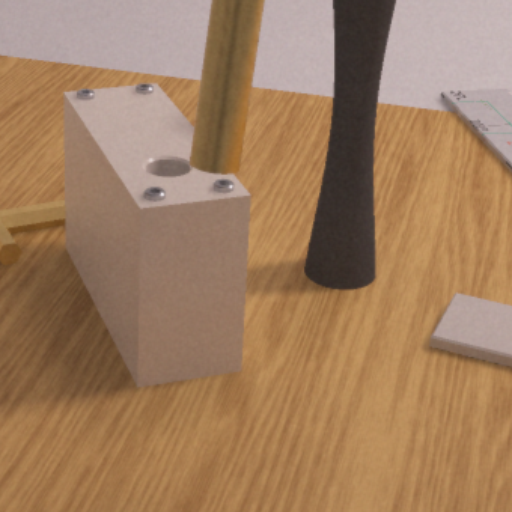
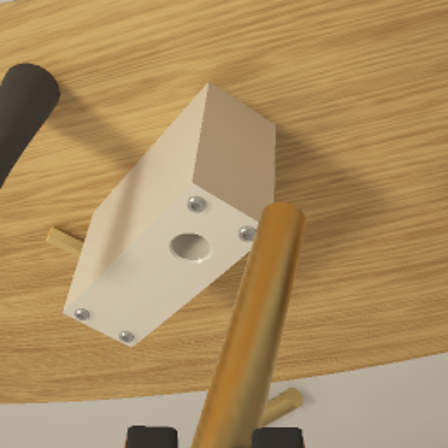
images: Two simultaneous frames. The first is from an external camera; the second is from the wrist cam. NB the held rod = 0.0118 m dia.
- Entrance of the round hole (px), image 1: [167, 166]
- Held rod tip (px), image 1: [214, 166]
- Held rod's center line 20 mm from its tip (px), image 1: [226, 83]
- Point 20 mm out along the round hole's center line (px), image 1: [169, 96]
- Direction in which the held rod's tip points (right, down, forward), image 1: [-0.12, 0.94, 0.32]
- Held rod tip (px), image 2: [283, 219]
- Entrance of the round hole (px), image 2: [190, 248]
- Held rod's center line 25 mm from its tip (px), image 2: [264, 293]
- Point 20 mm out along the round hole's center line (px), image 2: [183, 298]
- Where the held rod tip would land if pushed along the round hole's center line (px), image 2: [283, 172]
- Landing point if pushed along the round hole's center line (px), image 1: [211, 237]
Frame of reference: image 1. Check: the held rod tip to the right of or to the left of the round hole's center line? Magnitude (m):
0.012 m right
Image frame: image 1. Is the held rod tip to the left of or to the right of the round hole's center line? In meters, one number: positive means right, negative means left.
0.012
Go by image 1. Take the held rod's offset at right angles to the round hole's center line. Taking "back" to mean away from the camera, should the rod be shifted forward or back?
back
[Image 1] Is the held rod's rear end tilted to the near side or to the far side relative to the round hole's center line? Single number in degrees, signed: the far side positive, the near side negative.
7
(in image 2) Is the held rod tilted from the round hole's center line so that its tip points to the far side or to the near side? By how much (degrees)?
0 degrees
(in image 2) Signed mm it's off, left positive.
-25 mm
